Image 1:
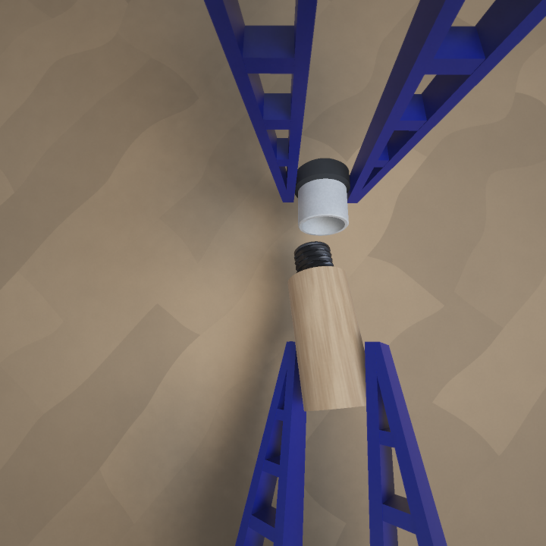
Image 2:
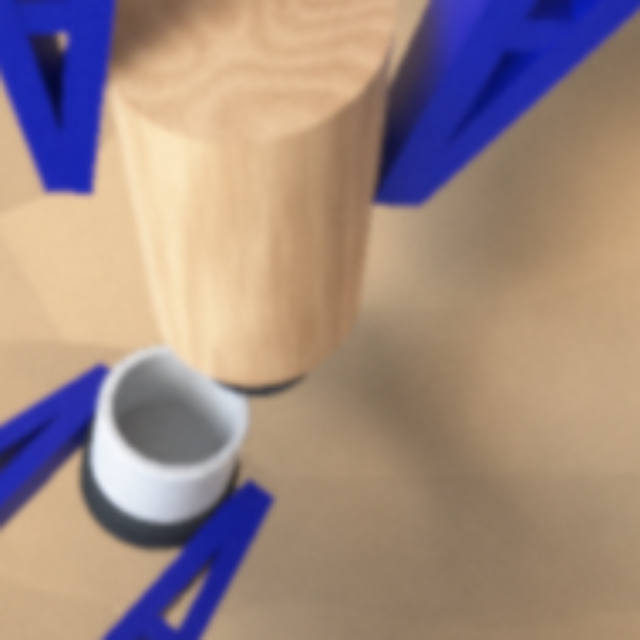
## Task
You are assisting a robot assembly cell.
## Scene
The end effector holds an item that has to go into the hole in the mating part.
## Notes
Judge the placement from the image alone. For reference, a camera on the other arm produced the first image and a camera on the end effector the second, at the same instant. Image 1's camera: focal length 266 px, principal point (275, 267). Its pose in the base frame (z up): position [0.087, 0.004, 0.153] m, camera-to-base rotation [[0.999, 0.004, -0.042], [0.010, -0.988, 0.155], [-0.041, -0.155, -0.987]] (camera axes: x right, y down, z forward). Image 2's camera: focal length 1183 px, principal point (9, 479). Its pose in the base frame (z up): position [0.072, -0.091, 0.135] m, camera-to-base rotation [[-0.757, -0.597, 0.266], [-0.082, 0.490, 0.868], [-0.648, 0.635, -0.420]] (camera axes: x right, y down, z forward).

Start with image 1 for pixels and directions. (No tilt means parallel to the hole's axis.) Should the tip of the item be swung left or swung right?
It should be swung right.
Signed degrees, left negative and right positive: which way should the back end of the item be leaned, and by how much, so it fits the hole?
-8°
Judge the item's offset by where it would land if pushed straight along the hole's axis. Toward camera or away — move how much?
10.7 mm toward the camera.
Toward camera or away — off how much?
10.7 mm away from the camera.
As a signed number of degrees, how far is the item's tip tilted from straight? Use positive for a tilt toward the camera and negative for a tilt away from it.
-10°
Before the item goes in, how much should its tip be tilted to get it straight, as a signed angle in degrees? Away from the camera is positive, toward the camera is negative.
-10°
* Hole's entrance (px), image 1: (323, 226)
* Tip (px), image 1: (311, 250)
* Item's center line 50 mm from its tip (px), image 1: (333, 374)
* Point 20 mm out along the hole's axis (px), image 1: (324, 275)
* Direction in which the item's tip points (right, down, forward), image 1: [-0.09, -0.88, 0.46]
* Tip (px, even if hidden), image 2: (257, 343)
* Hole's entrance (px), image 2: (175, 408)
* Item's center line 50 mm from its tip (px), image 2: (247, 98)
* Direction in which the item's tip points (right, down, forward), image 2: [0.21, 0.33, 0.92]
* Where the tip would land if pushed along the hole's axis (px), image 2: (248, 367)
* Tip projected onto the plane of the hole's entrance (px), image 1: (311, 237)
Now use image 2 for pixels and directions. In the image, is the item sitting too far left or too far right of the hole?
Right
